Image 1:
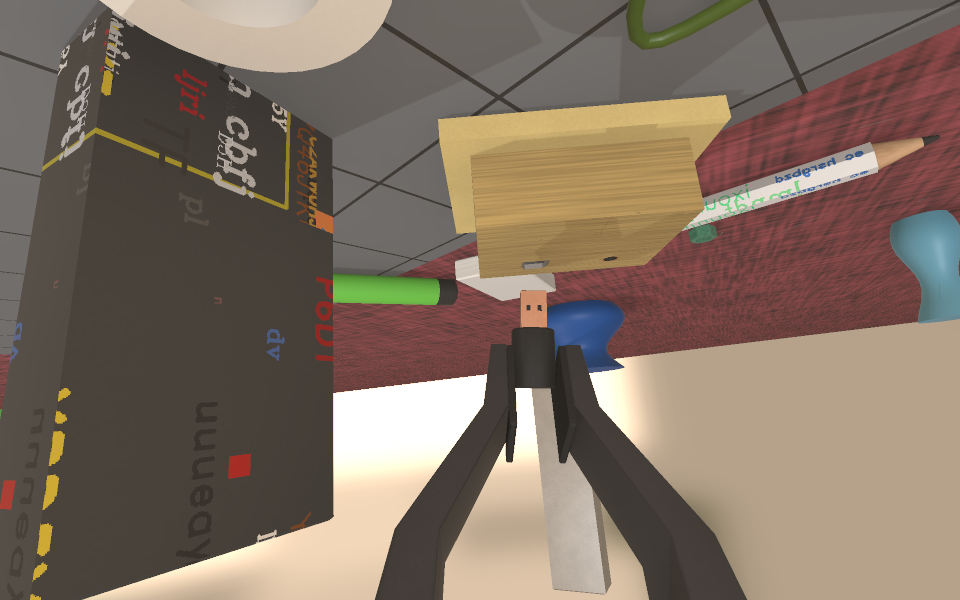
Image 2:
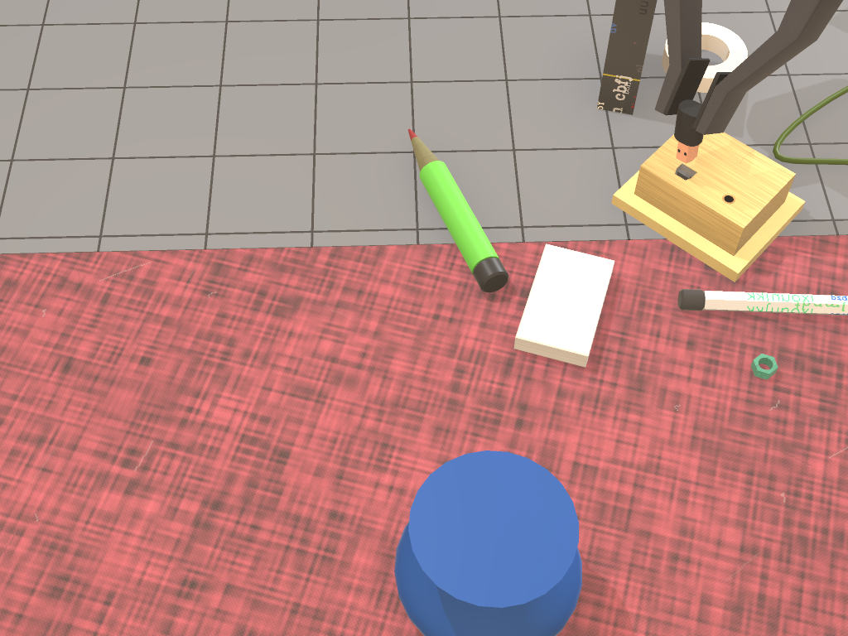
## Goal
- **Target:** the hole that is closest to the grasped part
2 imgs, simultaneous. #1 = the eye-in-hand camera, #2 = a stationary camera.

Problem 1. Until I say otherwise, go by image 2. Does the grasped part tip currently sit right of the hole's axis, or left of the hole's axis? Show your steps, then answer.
Leading end at (685,157), hole at (684,172)
Gap along the axis ≈ 9.4 mm
Pushed straight in, it lands at (681,170)
Its miss has a component of 3.6 px left
Scale that way ≈ 2.14 px/mm
Offset = 3.6 / 2.14 = 1.7 mm
So: Left
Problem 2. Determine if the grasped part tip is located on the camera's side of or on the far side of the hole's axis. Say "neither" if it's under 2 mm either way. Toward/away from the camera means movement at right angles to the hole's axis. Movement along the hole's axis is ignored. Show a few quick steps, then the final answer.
Image 2: leading end at (685,157), hole at (684,172)
Image 1: leading end at (532,293), hole at (534,265)
Let g be the gap along the axis, d the offset away from image 2's camera, and s the offset to the right in image 2
s ≈ -1.7 mm
In image 2 it looks 7.0 mm out along the axis: 0.69 g + 0.72 d = 7.0
In image 1 it looks 8.9 mm out along the axis: 0.95 g - 0.29 d - 0.08 s = 8.9
Solving: g = 9.4 mm, d = 0.7 mm
So: neither
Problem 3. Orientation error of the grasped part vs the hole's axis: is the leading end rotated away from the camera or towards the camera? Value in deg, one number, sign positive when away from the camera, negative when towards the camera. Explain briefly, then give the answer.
Leading end at (685,157)
20 mm back along its center line: (690,125)
If it were straight, that would be at (693,126)
The difference has a component of 1.2 px away from the camera
At about 1.56 px/mm, that's 1.2 / 1.56 = 0.8 mm
Its rear end leans asin(0.8 / 20) = 2° that way, so its leading end points towards the camera
So: -2
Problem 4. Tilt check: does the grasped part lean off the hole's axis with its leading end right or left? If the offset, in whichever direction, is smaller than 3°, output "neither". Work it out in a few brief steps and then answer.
Leading end at (685,157)
20 mm back along its center line: (690,125)
If it were straight, that would be at (693,126)
The difference has a component of 4.0 px left
At about 2.23 px/mm, that's 4.0 / 2.23 = 1.8 mm
Its rear end leans asin(1.8 / 20) = 5° that way, so its leading end points right
So: Right
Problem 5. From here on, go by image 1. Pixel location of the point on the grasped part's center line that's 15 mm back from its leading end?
(533,339)
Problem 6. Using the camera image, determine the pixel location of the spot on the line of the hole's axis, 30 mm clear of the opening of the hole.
(545,356)
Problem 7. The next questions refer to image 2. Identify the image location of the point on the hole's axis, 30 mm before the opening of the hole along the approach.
(697,127)
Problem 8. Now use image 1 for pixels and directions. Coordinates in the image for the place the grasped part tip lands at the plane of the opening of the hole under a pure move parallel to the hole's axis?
(529,265)
